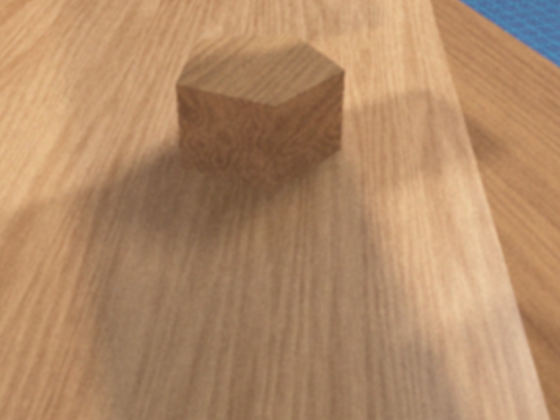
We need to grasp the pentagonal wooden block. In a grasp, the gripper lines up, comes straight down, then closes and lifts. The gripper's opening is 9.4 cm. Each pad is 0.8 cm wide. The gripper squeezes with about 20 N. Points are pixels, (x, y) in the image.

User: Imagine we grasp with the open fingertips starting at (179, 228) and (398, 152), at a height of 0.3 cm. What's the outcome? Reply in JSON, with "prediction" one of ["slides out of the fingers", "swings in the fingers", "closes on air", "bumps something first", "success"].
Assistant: {"prediction": "slides out of the fingers"}
